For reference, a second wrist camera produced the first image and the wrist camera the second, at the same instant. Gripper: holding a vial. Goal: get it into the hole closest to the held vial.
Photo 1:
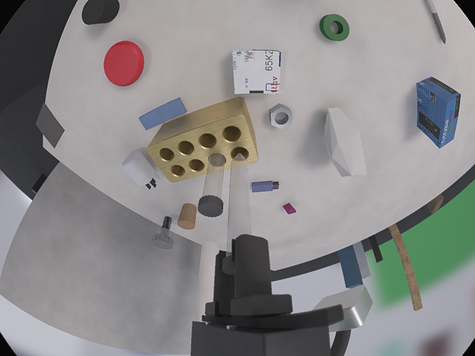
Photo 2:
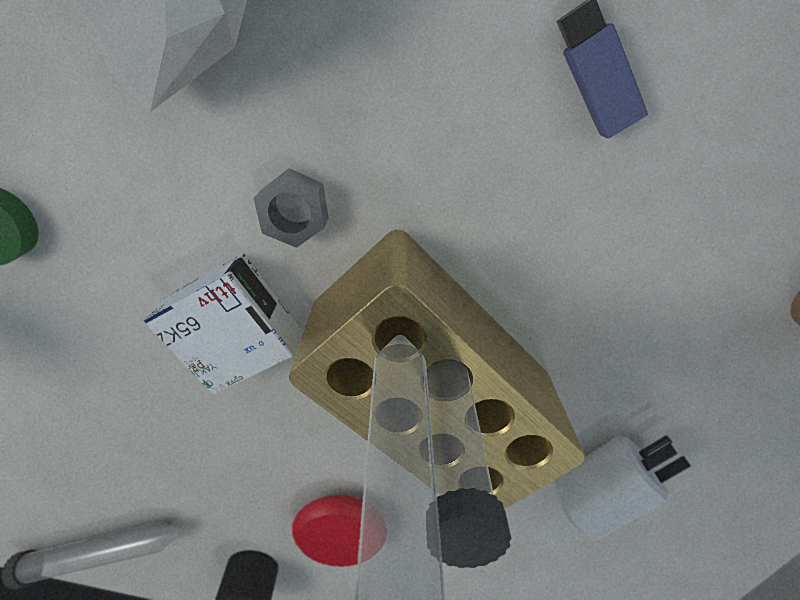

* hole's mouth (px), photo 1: [239, 154]
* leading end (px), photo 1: [239, 154]
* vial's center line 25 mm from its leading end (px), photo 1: [239, 170]
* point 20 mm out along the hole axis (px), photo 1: [239, 167]
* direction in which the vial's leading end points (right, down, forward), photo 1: [0.00, -0.72, 0.69]
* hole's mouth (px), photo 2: [399, 339]
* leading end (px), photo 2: [400, 339]
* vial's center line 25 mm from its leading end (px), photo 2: [400, 384]
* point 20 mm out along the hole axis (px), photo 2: [399, 374]
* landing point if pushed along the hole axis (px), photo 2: [400, 339]
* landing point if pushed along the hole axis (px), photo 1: [239, 154]
